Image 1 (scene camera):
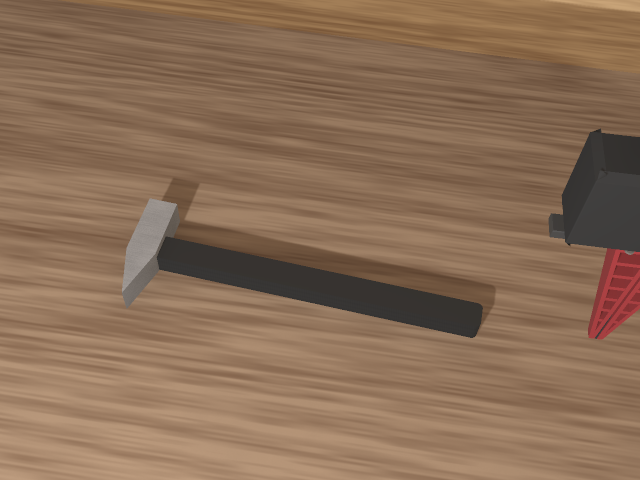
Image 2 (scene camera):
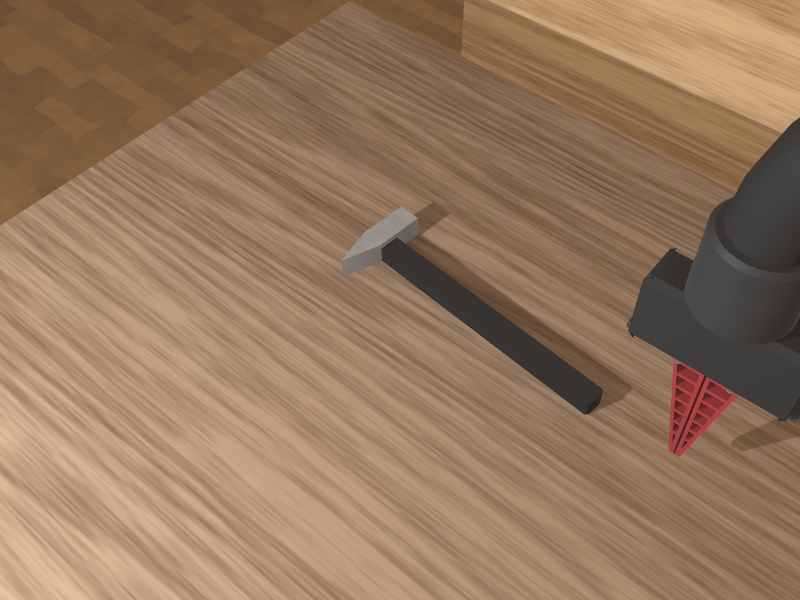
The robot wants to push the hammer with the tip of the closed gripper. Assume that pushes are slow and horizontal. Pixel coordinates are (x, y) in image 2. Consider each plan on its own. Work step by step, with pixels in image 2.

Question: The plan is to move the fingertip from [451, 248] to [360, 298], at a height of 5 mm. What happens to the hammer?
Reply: Center of mass: [398, 251]
Looking along the push, its line passes 21 mm left of the center of mass.
Pushing on the left turns it clockwise.
Answer: It slides, and turns clockwise by about 65° (seen from above).

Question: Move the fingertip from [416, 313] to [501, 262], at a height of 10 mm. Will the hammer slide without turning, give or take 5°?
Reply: Center of mass: [398, 251]
Looking along the push, its line passes 63 mm right of the center of mass.
Pushing on the right turns it counterclockwise.
Answer: No
